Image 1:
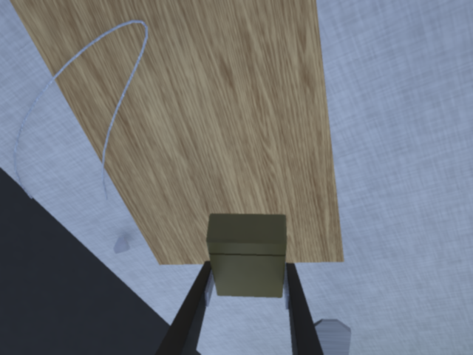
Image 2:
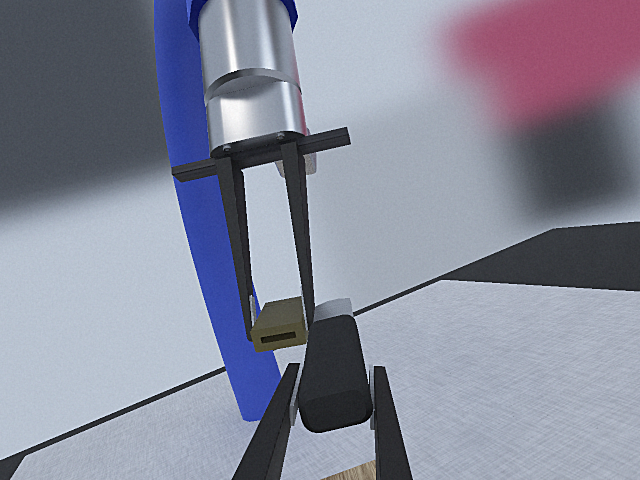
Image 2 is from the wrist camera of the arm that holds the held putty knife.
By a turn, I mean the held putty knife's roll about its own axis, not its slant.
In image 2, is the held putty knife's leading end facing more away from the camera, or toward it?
Away
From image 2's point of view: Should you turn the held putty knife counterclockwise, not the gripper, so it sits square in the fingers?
No
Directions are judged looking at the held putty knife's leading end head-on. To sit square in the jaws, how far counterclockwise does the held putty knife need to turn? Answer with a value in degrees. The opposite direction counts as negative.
14.6
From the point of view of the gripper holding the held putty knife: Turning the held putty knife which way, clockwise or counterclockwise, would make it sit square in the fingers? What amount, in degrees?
Clockwise, 14.6°
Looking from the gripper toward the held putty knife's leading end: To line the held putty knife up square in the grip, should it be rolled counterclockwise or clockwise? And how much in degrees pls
Clockwise, 14.6°
